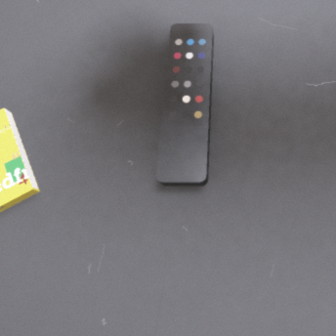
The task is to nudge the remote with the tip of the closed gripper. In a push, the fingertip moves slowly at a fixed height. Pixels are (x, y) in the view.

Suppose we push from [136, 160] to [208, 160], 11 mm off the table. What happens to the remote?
It slides, and turns counterclockwise by about 30° (seen from above).
